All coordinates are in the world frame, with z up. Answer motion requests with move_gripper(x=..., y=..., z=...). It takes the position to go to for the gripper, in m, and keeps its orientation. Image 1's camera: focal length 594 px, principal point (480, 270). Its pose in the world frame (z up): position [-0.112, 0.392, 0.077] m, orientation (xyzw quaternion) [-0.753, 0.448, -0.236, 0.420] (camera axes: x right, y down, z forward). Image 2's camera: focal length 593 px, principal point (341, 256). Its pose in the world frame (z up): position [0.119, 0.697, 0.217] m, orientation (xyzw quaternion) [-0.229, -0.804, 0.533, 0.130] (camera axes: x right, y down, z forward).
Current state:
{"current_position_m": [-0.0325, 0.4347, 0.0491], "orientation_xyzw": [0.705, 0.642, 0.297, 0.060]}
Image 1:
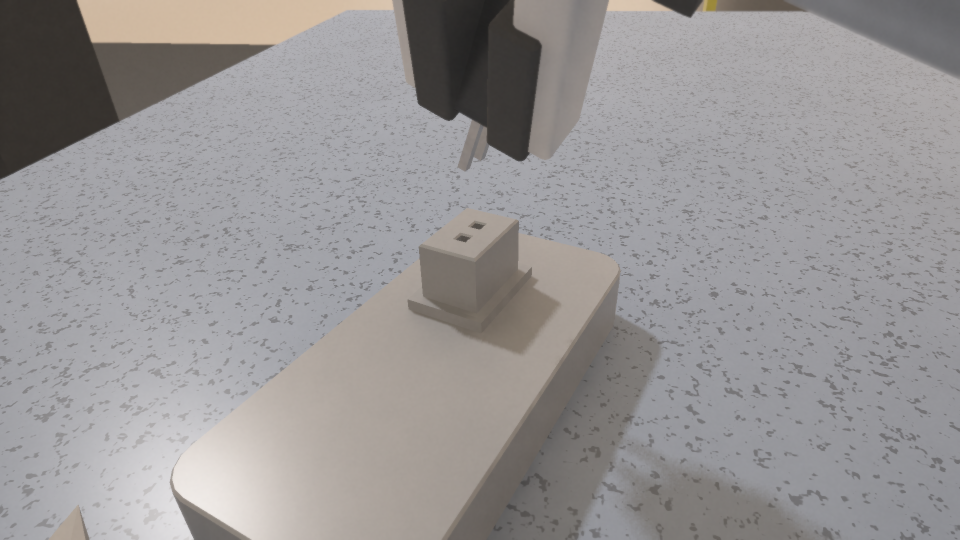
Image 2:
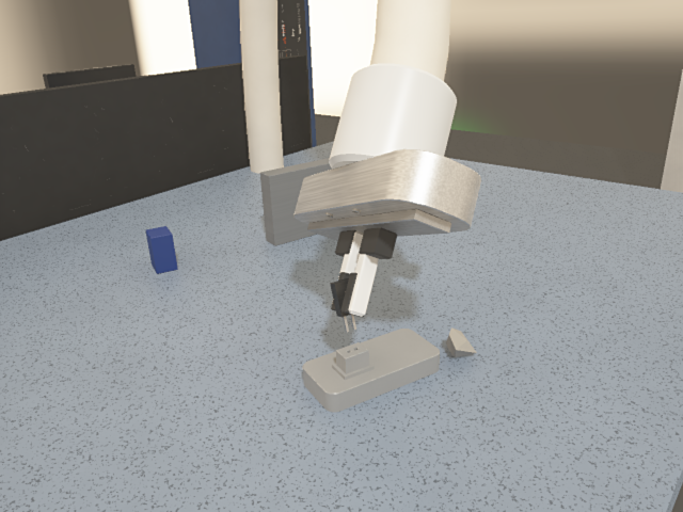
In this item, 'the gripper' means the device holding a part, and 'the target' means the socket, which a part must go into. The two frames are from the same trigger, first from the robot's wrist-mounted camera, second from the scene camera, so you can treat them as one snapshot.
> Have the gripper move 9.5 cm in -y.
move_gripper(x=-0.0325, y=0.3397, z=0.0491)
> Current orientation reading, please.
[0.705, 0.642, 0.297, 0.060]
